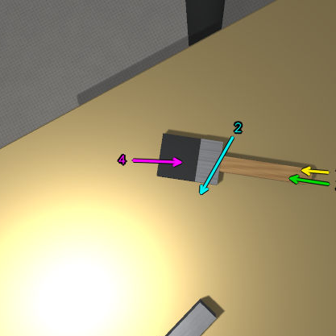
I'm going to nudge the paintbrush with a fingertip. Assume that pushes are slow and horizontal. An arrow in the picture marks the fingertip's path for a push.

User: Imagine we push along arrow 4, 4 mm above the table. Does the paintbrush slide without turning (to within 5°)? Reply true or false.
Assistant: true
